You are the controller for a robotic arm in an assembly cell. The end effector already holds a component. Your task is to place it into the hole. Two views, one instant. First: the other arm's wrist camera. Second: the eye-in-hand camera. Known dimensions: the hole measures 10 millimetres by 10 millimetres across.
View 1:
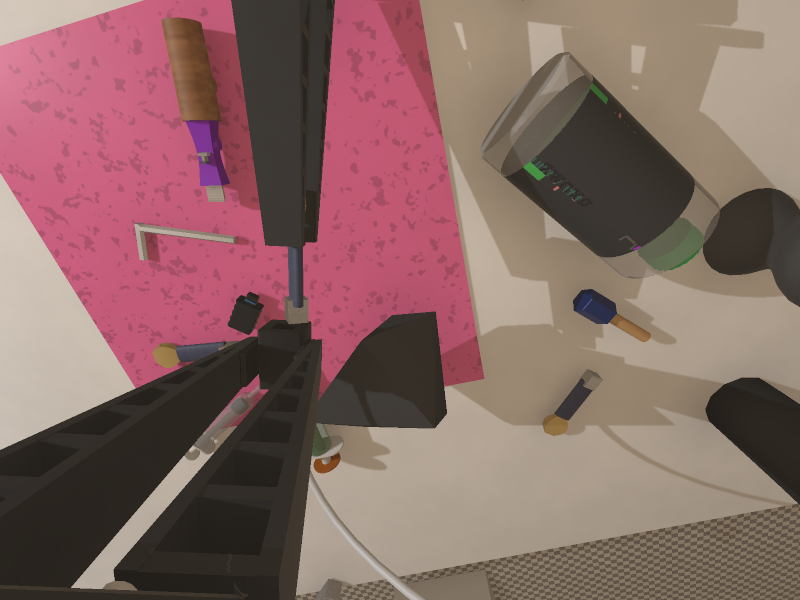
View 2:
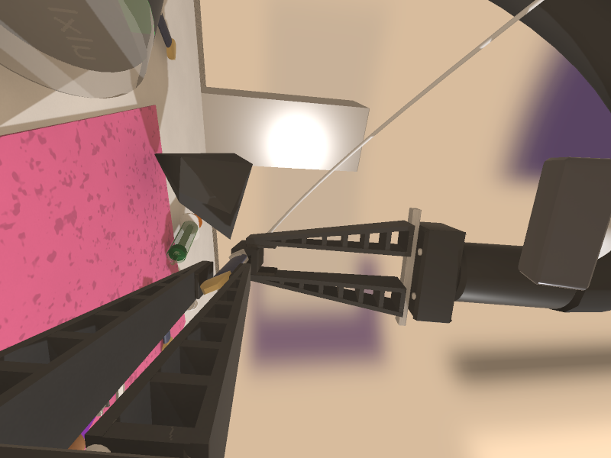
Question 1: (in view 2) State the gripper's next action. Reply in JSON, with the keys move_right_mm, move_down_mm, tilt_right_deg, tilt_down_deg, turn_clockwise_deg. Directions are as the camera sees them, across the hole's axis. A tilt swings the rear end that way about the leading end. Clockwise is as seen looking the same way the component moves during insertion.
{"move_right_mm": 1.5, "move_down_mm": 4.7, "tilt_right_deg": -1, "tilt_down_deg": 0, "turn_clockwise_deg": 26}
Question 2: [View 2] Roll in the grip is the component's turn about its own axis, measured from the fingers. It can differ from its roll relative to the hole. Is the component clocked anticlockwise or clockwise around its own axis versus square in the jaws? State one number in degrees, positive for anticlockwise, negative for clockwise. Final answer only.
26
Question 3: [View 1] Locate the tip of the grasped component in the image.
[296, 320]
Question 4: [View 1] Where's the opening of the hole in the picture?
[285, 326]
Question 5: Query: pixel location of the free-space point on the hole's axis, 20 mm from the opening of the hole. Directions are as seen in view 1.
[284, 283]
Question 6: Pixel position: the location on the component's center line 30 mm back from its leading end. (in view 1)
[295, 256]
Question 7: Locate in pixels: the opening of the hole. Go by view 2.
[243, 261]
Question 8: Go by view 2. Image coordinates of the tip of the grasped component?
[240, 256]
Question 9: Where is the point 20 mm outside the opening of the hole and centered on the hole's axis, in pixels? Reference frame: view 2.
[236, 270]
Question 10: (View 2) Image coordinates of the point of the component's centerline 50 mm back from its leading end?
[219, 280]
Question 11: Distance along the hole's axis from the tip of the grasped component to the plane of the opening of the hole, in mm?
2.2 mm
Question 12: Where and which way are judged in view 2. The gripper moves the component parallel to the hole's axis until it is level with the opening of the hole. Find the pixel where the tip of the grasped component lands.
[241, 255]
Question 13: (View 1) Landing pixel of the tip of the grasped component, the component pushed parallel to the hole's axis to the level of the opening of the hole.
[296, 325]
